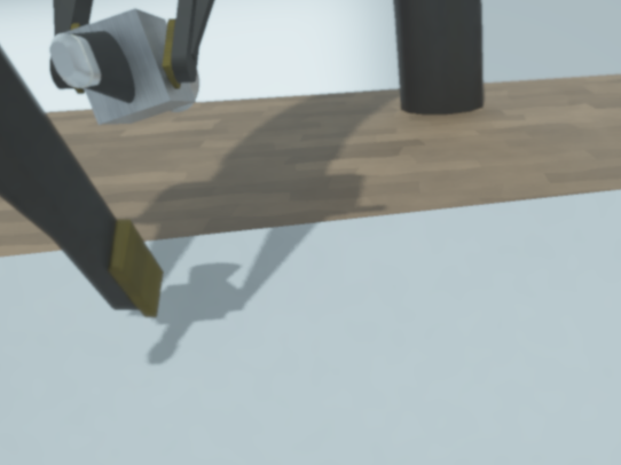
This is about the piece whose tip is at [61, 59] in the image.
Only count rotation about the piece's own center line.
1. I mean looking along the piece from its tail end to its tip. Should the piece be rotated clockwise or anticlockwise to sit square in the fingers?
Anticlockwise
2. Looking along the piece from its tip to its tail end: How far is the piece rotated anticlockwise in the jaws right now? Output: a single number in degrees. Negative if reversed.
14.4
